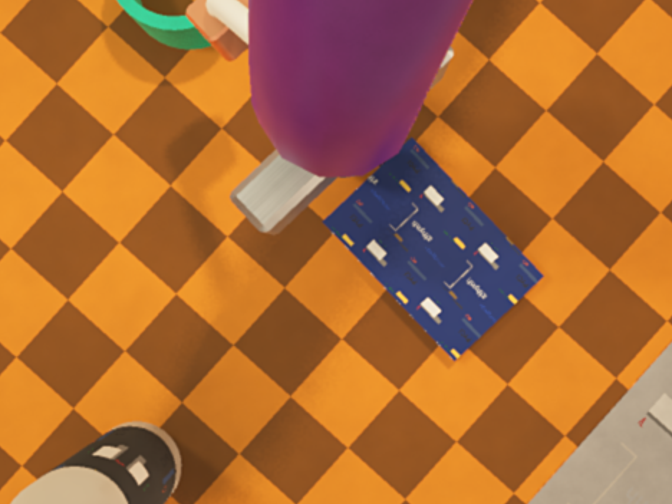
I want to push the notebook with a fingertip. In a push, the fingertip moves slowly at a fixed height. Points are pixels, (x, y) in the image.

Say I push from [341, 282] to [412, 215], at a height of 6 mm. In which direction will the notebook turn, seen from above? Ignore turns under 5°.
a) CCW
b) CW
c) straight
b
